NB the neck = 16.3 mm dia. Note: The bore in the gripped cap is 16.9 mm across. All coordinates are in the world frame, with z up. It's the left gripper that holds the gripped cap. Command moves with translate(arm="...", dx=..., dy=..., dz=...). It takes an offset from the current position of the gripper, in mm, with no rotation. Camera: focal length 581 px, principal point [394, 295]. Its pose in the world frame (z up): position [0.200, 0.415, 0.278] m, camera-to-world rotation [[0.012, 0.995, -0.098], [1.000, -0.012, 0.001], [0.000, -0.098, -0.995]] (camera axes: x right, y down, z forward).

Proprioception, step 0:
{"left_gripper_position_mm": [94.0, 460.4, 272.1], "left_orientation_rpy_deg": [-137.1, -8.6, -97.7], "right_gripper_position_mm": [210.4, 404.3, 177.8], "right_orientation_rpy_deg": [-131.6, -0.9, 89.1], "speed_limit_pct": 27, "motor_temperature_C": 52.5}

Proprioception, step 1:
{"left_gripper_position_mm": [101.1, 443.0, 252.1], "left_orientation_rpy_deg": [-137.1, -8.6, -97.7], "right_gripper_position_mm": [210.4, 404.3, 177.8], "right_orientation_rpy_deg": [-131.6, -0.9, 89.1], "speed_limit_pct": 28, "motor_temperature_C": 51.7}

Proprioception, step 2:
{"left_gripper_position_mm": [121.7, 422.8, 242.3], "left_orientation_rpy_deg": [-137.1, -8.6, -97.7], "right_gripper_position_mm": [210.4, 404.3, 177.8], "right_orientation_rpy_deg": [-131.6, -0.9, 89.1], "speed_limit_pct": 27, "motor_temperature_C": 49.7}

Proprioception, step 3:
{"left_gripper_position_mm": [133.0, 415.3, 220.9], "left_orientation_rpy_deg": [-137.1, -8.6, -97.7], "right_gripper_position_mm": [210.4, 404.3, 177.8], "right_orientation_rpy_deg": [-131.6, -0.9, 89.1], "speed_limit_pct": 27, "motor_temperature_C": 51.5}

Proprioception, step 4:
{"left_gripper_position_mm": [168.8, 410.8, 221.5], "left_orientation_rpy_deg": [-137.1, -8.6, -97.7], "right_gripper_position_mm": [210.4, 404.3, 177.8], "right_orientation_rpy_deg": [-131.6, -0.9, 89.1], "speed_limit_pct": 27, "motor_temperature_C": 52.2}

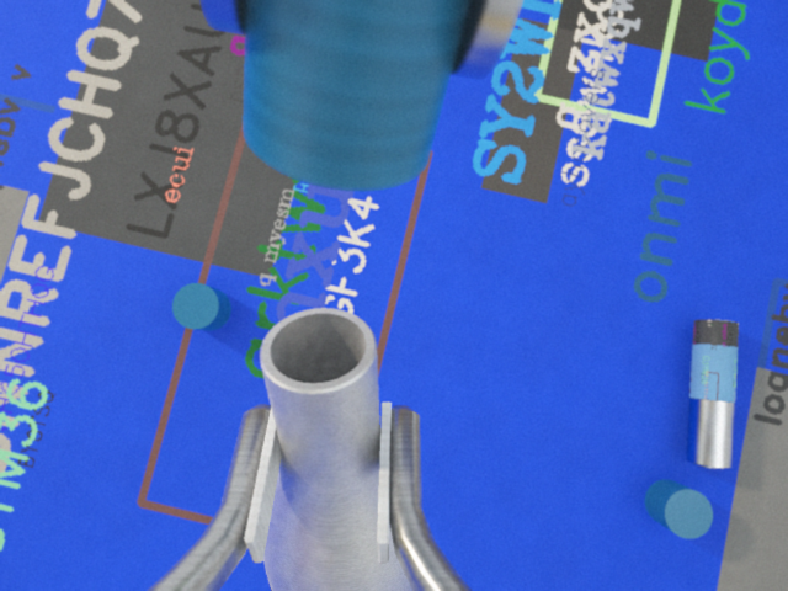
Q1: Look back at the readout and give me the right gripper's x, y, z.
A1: [210.4, 404.3, 177.8]

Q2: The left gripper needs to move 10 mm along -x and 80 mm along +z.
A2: translate(arm="left", dx=-10.0, dy=0.0, dz=80.0)

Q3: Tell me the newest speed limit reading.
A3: 27%

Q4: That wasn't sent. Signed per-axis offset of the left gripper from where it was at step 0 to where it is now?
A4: [74.8, -49.6, -50.6]

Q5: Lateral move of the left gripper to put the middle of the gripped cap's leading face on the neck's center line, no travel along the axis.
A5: translate(arm="left", dx=3.2, dy=-4.6, dz=2.9)
